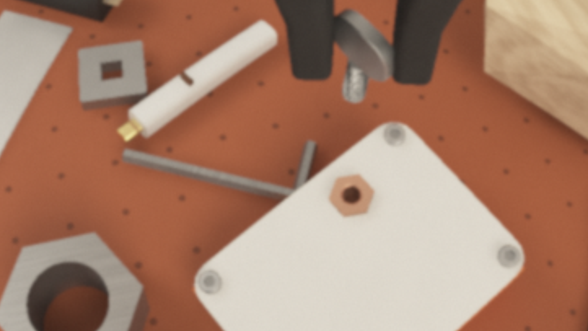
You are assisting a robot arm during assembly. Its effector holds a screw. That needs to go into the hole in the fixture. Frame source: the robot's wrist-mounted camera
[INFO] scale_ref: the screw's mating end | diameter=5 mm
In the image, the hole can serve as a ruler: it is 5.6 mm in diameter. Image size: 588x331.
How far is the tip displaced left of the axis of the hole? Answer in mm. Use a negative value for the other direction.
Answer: 0.1
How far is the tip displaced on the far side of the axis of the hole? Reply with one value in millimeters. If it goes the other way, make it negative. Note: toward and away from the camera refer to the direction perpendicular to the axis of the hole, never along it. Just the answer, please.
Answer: -1.5
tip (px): (353, 92)
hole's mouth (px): (351, 194)
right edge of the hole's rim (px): (360, 194)
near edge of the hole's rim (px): (351, 203)
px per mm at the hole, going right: 3.4
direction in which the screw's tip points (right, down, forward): [-0.16, 0.31, 0.94]
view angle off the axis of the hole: 20°
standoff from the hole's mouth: 65.5 mm
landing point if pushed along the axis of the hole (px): (351, 198)
